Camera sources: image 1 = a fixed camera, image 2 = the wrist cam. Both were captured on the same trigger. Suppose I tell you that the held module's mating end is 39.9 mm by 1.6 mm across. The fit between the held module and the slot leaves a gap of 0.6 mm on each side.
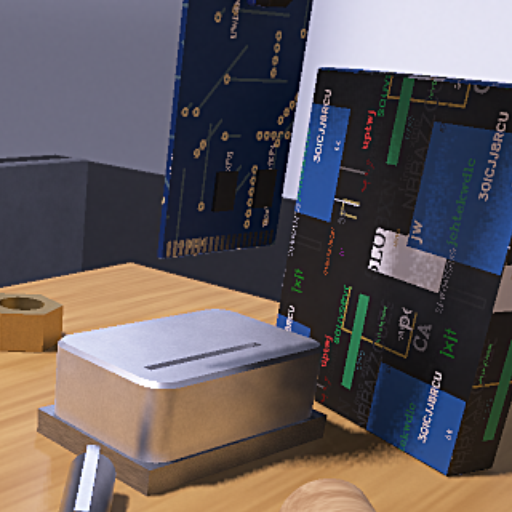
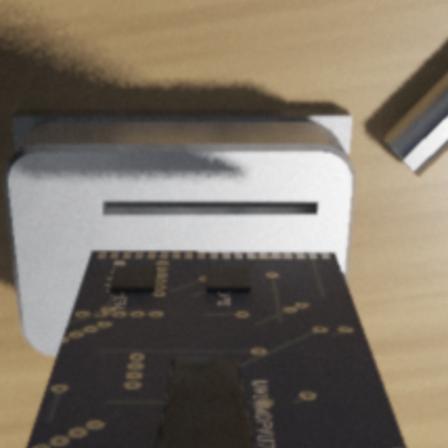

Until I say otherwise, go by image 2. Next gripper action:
It's lined up and straight, so slide it straight in.
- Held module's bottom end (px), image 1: [218, 251]
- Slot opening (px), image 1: [205, 355]
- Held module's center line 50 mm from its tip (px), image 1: [248, 22]
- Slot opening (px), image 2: [210, 208]
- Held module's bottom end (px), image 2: [213, 255]
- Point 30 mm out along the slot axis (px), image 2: [211, 263]
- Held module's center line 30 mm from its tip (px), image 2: [214, 329]
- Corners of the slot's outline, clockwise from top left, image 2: [102, 201], [319, 201], [318, 215], [102, 215]
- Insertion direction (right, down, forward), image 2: [0.00, -0.51, 0.86]
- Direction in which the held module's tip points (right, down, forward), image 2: [0.00, -0.51, 0.86]
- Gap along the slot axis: 26.9 mm
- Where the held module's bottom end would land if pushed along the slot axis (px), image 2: [212, 207]
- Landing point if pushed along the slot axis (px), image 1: [205, 355]
